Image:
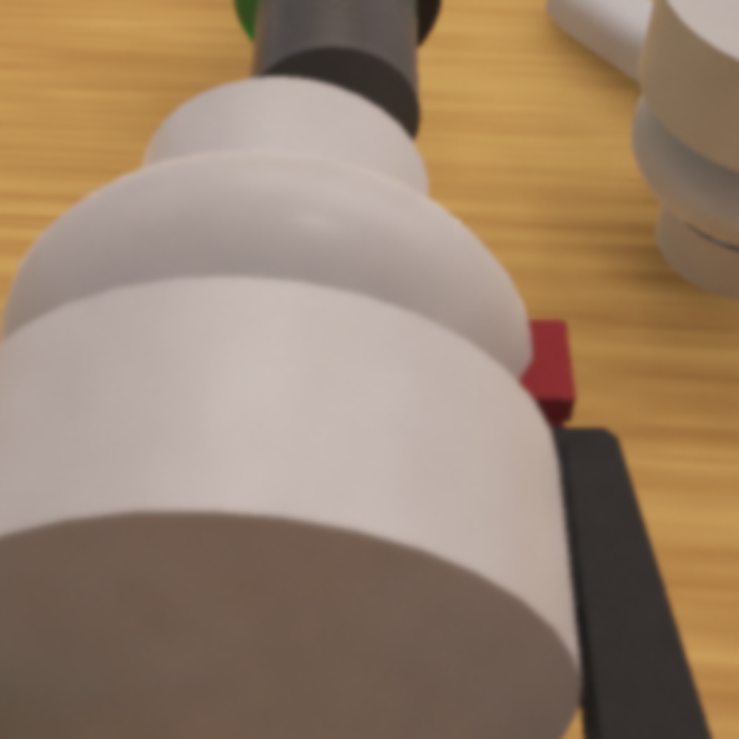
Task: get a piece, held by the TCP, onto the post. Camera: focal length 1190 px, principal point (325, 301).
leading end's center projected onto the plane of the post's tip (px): (290, 119)
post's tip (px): (333, 118)
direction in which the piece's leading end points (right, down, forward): [0.04, -0.73, 0.68]
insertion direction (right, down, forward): [0.03, -0.74, 0.67]
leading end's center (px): (284, 193)
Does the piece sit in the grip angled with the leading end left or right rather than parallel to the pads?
right
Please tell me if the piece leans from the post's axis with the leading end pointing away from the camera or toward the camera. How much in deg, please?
away, 1°
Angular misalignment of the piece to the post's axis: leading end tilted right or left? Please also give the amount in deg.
right, 1°
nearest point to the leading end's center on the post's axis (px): (330, 192)
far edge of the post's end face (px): (328, 183)
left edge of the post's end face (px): (246, 113)
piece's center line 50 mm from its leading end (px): (242, 620)
